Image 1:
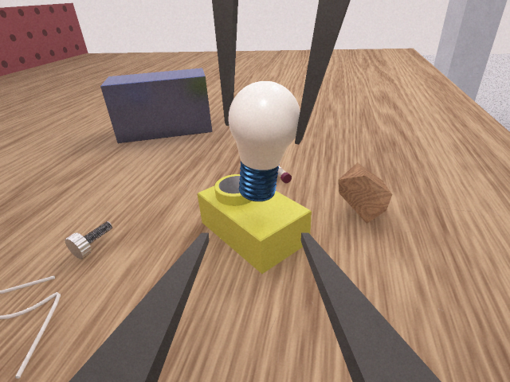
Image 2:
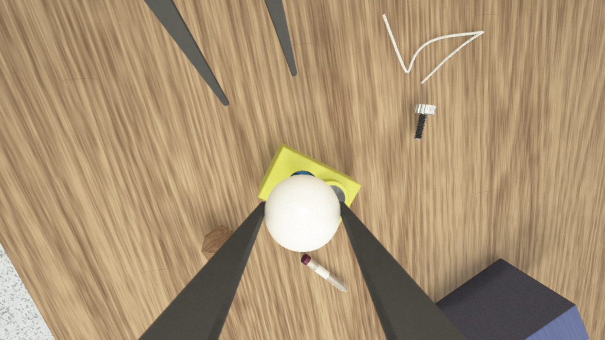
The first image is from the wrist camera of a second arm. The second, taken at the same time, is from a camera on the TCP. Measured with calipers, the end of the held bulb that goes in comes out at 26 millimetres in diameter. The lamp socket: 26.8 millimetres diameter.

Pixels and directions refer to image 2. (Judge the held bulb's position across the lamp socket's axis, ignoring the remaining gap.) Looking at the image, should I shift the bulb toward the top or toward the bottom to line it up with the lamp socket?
Shift it toward the bottom of the image.

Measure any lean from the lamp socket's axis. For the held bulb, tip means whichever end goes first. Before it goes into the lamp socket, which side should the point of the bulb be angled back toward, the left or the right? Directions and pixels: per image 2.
It should be angled back toward the left.

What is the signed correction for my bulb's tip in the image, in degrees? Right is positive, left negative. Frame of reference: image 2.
-8°

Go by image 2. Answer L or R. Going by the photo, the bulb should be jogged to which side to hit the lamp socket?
R

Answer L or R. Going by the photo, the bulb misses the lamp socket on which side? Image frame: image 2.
L
